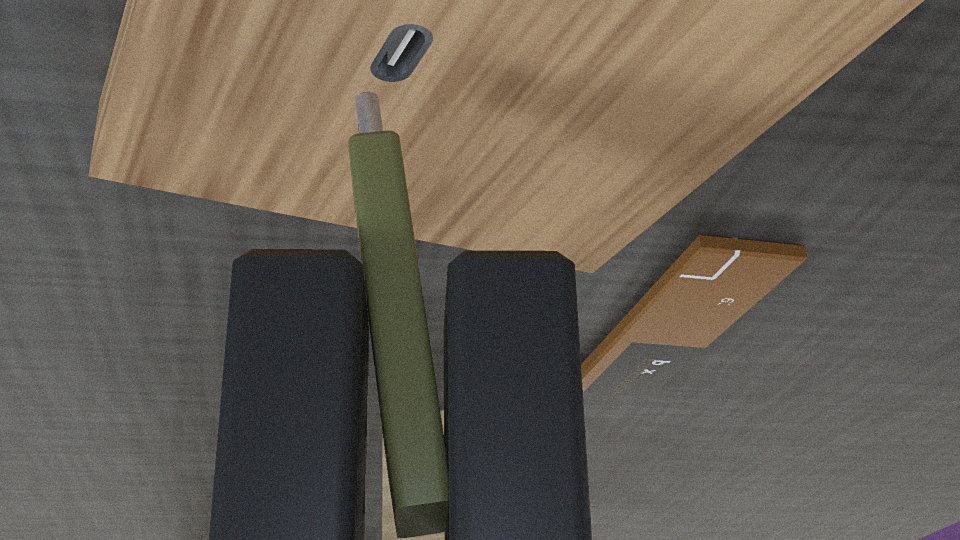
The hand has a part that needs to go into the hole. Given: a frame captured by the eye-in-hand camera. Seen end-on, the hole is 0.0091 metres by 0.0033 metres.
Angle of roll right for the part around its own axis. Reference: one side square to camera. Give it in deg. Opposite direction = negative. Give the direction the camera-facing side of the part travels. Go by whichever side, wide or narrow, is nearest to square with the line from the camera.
2

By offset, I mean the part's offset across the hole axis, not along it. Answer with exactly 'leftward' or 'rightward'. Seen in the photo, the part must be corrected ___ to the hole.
rightward

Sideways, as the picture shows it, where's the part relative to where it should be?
Too far left

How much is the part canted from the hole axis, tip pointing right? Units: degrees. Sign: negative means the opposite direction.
-7

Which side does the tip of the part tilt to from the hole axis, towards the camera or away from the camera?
Towards

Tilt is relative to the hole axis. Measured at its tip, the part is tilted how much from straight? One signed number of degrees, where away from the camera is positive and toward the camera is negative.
-3°

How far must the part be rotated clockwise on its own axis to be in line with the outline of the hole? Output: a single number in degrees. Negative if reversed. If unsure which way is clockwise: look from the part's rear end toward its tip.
22

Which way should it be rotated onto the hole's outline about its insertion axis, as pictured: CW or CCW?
CW
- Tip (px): (367, 111)
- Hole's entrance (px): (401, 53)
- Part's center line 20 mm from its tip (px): (389, 276)
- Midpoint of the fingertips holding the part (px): (406, 287)
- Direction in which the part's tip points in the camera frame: [-0.16, -0.90, 0.40]
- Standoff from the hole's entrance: 8 mm
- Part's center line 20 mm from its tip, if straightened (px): (365, 274)
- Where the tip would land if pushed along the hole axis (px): (368, 53)
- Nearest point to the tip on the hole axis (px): (401, 112)
